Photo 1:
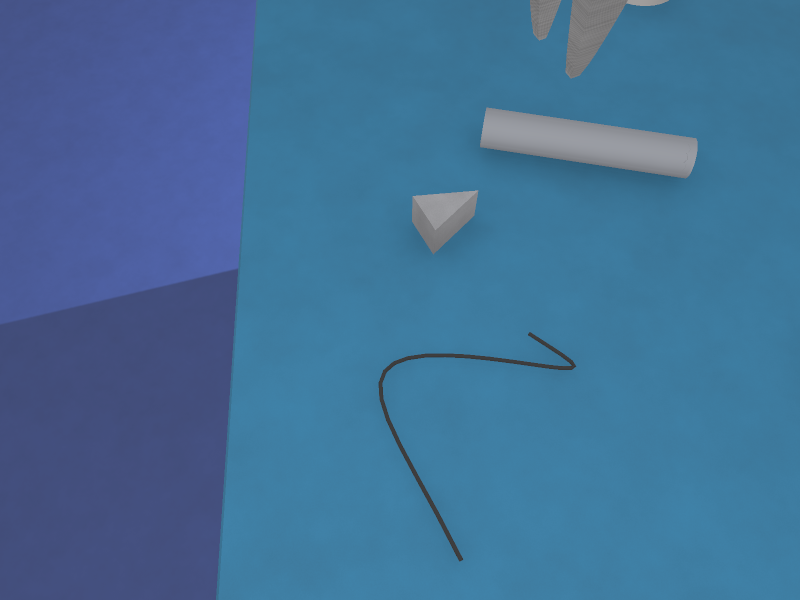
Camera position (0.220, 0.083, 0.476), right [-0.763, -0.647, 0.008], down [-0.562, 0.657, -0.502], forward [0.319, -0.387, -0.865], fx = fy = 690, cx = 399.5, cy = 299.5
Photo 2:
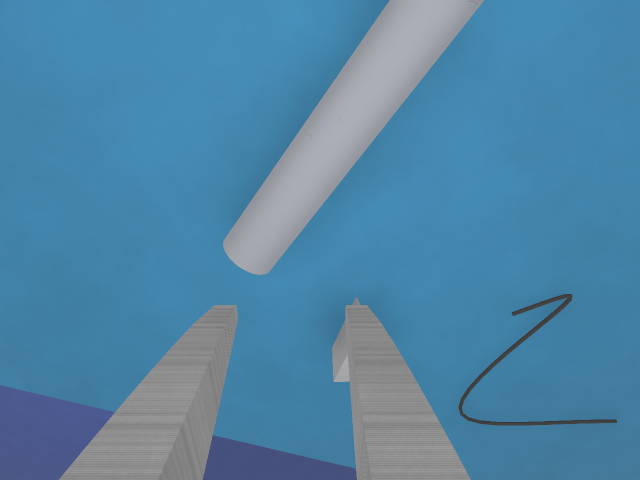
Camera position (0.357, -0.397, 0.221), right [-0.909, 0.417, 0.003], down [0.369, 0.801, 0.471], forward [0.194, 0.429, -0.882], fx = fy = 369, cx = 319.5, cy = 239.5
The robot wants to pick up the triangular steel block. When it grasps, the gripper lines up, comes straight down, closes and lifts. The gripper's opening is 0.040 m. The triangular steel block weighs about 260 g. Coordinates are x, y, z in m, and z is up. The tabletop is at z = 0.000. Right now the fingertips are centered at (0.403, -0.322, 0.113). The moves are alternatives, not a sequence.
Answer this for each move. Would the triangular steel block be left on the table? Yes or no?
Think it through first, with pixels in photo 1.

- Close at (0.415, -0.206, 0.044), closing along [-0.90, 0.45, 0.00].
Open fingertips: (433, 176) and (454, 213)
Their height above the table: 0.044 m
Way in: clear.
Between the pads: nothing. They close 0.010 m short of it.
Answer: Yes

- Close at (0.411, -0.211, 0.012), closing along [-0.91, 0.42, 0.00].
Open fingertips: (437, 200) and (459, 235)
Their height above the table: 0.012 m
Way in: clear.
The fingers overlap it by 0.022 m from their tips.
Width at the pads: 0.025 m
Once gripped, the pads press on it about 20° from head-on.
Weight: about 260 g
Center of mass: (441, 218), 0.007 m horizontally from the middle of where it's gripped
The pads can hold that.
Answer: No
